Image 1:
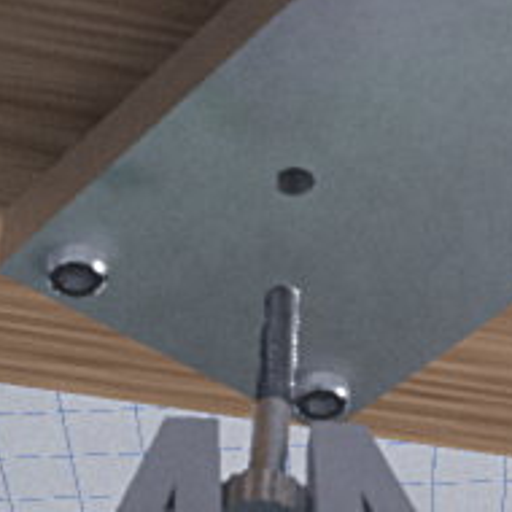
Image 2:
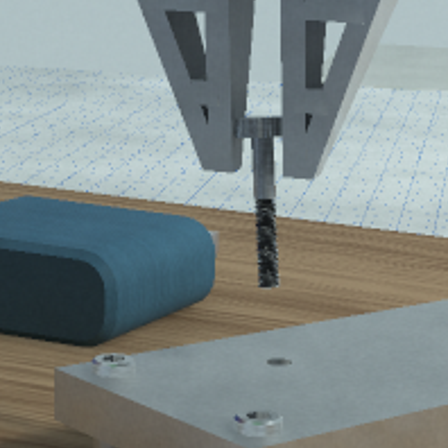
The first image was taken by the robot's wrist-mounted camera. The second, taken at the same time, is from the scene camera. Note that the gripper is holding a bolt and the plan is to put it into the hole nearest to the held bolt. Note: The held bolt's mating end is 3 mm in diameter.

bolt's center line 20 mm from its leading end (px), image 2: (262, 136)
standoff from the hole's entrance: 10.9 mm
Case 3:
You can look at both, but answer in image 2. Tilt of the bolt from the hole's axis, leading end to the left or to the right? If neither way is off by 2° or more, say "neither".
right
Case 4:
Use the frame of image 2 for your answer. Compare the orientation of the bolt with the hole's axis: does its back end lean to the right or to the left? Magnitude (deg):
left, 5°
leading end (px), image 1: (282, 295)
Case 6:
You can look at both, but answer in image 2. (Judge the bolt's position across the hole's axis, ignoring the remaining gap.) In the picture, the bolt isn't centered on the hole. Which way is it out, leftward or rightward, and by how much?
Leftward, 1.7 mm
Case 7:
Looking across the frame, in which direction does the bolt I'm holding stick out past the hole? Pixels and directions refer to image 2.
To the left.
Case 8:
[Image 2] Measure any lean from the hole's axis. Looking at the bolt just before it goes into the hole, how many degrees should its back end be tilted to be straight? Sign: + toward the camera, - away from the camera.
+6°
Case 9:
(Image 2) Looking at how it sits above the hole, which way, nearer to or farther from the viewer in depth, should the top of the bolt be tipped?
Toward the viewer
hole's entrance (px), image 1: (294, 181)
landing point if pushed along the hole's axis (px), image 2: (266, 365)
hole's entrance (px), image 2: (278, 362)
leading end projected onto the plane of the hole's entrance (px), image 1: (278, 197)
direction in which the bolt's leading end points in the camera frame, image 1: [0.10, -0.51, 0.85]
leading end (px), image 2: (269, 286)
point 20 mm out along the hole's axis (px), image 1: (303, 372)
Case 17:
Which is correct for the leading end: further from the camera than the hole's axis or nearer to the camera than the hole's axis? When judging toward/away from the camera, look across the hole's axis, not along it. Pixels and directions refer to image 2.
nearer
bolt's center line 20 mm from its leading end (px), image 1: (264, 500)
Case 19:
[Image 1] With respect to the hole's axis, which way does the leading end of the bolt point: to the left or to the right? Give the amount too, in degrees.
right, 5°
